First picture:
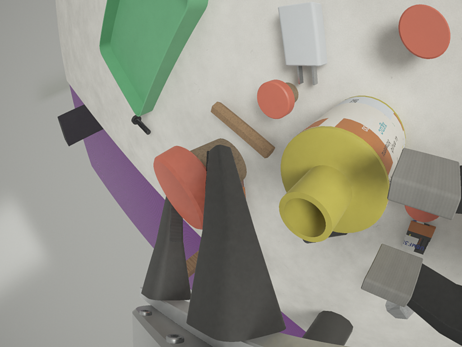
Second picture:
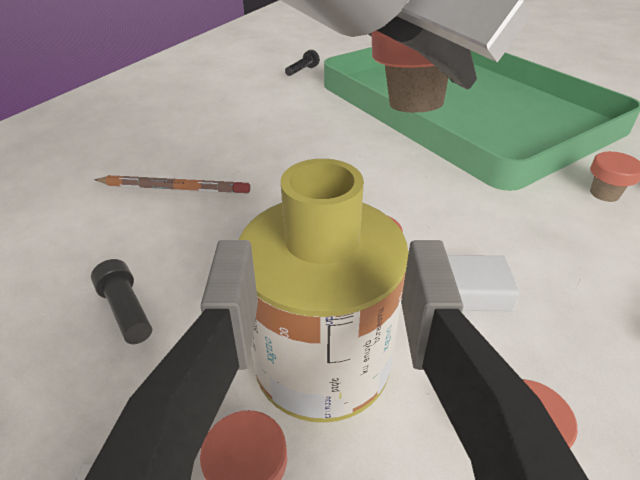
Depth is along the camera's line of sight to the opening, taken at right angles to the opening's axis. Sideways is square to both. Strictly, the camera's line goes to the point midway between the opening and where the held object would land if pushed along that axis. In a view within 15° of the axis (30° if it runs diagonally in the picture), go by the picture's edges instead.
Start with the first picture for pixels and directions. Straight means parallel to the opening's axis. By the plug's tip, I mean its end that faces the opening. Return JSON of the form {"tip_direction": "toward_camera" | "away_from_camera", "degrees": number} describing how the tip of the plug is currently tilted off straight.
{"tip_direction": "toward_camera", "degrees": 8}

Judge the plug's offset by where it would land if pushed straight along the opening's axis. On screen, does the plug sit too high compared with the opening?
Yes

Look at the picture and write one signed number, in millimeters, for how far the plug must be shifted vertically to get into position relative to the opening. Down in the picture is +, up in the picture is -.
+40.9 mm
